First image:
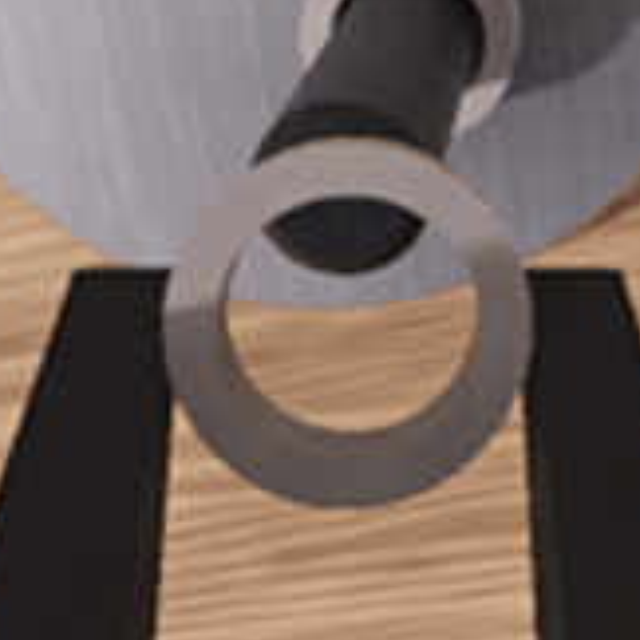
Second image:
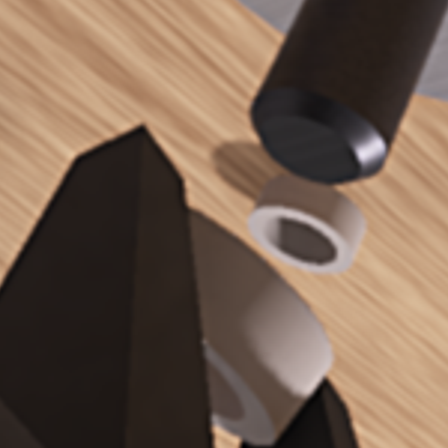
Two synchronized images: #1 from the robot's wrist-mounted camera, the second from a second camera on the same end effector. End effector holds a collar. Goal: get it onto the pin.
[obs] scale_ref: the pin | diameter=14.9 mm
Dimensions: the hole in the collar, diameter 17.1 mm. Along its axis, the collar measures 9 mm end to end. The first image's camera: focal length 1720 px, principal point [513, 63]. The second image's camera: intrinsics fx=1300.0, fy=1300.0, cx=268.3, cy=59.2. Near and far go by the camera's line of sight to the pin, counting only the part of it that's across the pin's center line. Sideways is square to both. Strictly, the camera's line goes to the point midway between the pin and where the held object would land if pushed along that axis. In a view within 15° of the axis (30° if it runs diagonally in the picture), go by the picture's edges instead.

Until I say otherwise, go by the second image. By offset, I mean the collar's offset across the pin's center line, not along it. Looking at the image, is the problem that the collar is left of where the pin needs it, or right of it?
It's left of it.
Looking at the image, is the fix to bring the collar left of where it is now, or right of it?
The fix is to bring it right.
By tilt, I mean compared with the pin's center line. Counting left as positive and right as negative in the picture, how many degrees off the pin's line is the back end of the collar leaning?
14.0°
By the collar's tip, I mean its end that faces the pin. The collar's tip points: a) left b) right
b
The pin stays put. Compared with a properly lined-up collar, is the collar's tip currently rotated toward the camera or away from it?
The tip is rotated 6.7° toward the camera.
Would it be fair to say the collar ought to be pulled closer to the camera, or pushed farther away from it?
pushed
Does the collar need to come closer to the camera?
No.
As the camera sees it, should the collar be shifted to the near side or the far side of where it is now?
the far side
